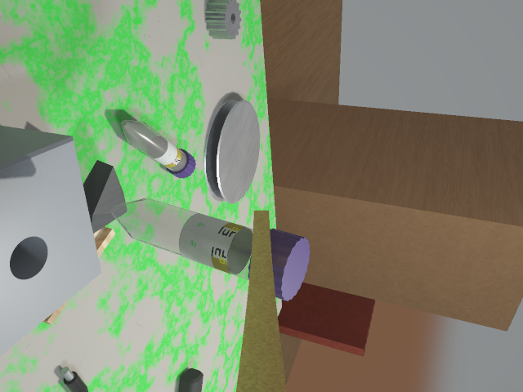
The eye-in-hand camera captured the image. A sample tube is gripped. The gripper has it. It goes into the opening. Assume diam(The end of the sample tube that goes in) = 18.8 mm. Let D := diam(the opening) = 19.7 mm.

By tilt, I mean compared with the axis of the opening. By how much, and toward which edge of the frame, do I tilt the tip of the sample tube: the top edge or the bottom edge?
5° toward the bottom edge
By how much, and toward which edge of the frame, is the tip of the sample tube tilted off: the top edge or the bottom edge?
5° toward the top edge
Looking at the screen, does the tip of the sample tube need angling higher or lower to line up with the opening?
Lower
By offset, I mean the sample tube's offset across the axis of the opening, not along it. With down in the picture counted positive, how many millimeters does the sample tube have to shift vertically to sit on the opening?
29.6 mm
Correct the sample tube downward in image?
Yes
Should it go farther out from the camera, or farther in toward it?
Farther in toward the camera, 7.1 mm.
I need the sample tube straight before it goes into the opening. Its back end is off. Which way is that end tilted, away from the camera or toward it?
Toward the camera.
